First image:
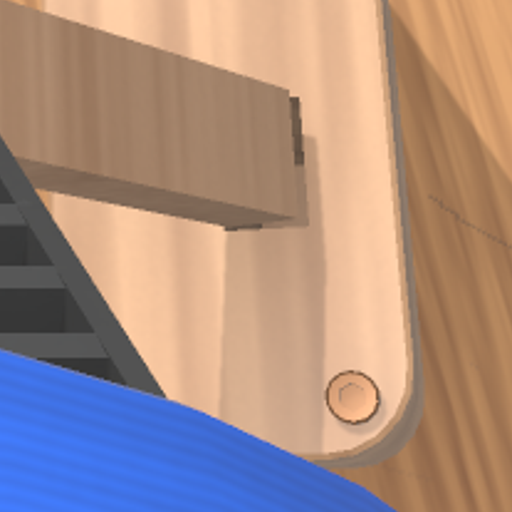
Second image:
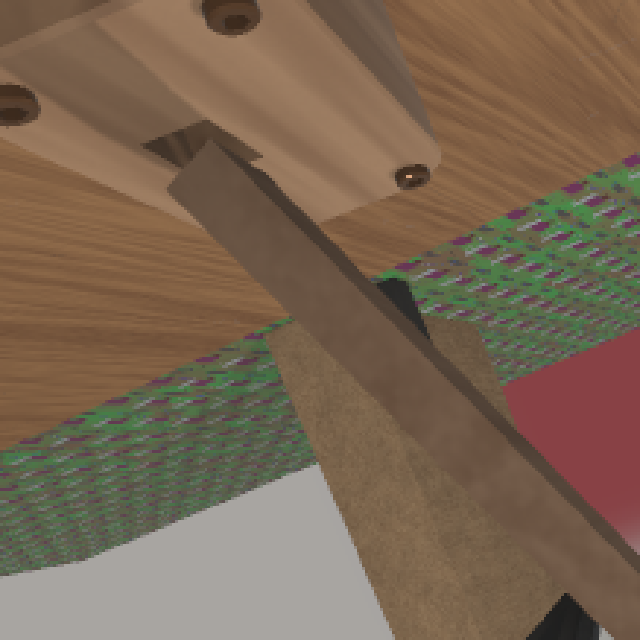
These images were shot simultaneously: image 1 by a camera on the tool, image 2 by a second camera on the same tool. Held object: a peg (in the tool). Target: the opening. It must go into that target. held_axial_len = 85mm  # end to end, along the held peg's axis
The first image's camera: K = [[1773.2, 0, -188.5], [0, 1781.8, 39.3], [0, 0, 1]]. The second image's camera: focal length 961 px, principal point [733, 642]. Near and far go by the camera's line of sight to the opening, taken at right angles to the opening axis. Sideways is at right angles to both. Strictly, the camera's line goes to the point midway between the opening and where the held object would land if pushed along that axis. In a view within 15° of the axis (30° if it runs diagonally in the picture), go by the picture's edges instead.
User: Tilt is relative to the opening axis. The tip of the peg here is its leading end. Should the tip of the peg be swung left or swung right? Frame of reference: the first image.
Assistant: It should be swung left.
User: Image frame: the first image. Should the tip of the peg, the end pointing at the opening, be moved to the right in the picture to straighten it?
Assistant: No
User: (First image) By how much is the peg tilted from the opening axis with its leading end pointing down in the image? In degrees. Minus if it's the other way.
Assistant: 0
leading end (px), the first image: [258, 159]
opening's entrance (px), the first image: [262, 163]
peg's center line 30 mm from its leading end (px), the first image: [70, 110]
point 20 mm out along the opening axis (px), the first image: [236, 122]
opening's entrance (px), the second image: [205, 151]
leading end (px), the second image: [217, 180]
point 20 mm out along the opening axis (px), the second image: [279, 324]
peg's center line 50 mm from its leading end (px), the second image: [534, 500]
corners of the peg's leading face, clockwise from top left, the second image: [210, 138], [265, 173], [224, 219], [165, 189]
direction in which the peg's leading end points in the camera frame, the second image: [-0.69, -0.71, -0.12]
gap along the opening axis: 0.3 cm
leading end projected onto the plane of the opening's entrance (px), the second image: [204, 150]
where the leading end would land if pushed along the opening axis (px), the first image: [262, 165]
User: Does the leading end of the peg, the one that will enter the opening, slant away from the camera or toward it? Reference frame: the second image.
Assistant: away
